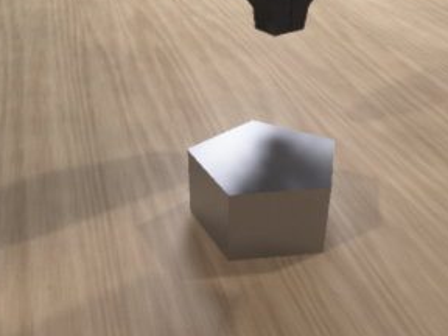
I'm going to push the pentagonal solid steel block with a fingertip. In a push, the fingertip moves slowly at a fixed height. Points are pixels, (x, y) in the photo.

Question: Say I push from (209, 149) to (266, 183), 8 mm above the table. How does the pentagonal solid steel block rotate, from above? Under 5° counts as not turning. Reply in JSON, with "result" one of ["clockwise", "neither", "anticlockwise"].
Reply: {"result": "clockwise"}

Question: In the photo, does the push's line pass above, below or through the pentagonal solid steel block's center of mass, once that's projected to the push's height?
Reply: Above it

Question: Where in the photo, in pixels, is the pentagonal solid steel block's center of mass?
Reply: (265, 188)

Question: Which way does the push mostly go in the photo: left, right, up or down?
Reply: right
